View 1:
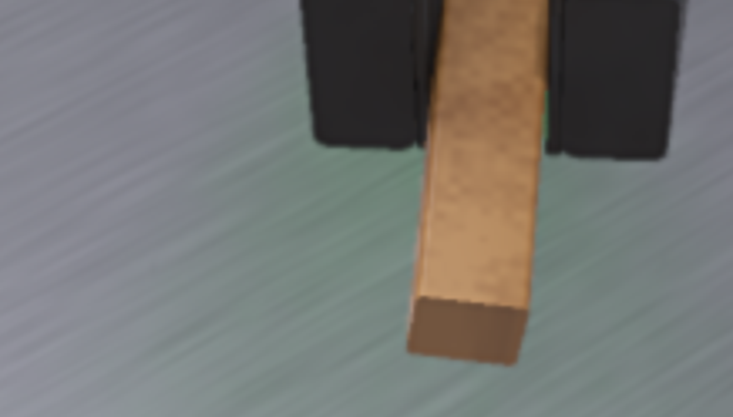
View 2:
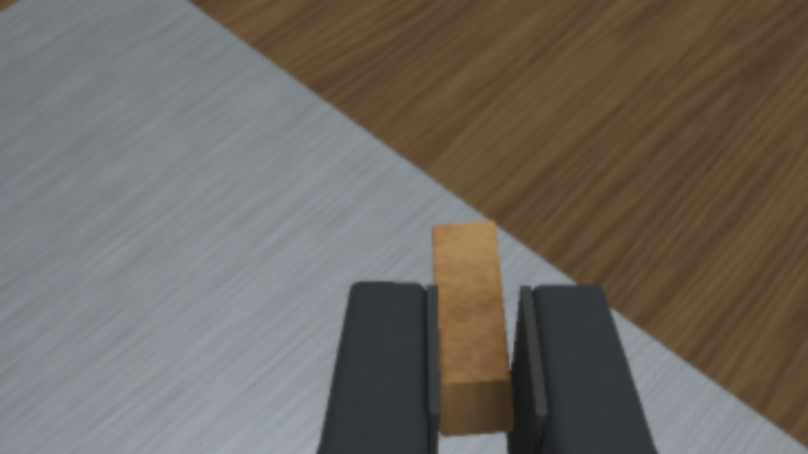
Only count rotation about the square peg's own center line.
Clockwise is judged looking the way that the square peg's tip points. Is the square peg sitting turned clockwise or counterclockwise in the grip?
Counterclockwise
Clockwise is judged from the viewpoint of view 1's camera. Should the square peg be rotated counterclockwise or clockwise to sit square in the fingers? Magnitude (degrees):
Counterclockwise, 7 deg
